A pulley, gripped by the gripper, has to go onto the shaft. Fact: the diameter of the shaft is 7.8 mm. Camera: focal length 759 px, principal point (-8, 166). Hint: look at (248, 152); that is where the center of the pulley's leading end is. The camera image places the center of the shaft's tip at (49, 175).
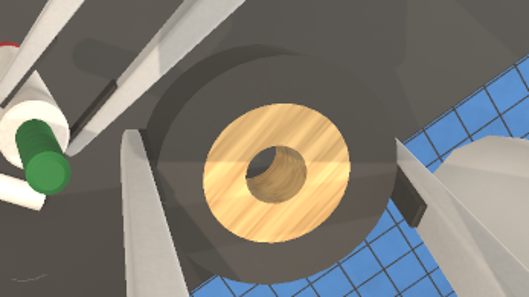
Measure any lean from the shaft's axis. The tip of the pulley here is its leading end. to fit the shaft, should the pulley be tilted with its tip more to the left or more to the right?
left
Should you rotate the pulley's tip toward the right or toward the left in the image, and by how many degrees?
Toward the left, 3°
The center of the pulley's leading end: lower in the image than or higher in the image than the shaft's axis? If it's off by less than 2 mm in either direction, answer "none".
Higher
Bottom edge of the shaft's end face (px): (48, 190)
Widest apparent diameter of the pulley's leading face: 223 px
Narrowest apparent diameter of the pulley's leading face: 201 px
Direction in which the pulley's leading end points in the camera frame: [0.00, -0.28, 0.96]
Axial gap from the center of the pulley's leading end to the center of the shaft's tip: 6.4 mm
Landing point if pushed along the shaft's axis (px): (234, 142)
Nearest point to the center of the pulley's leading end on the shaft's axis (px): (53, 186)
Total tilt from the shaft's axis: 3°
